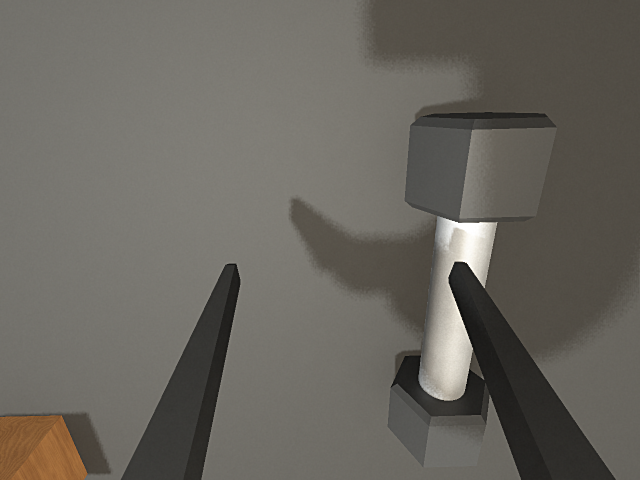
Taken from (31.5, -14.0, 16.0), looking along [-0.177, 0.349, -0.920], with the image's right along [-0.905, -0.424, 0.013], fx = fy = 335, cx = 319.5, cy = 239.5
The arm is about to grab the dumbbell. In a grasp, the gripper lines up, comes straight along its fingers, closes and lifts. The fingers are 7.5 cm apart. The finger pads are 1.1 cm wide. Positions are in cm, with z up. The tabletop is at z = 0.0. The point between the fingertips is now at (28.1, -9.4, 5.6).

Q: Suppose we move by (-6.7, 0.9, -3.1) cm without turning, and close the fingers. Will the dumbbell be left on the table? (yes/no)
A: no

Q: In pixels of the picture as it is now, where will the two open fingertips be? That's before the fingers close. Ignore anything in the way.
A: (377, 308) and (532, 306)

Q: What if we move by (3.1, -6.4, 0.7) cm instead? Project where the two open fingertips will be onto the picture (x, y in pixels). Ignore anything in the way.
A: (199, 33) and (501, 32)

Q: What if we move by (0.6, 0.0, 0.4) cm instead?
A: (217, 271) and (439, 269)

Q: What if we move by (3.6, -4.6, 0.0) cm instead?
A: (172, 96) and (435, 95)

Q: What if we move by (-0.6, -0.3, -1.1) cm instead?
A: (262, 258) and (458, 257)
